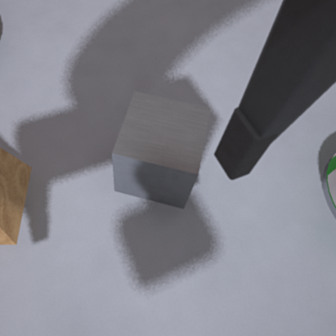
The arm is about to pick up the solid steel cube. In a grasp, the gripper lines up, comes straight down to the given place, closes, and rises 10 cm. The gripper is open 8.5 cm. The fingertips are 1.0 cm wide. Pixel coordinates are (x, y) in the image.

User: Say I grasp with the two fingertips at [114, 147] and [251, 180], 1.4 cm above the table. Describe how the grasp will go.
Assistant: It's held firmly, and lifts cleanly.
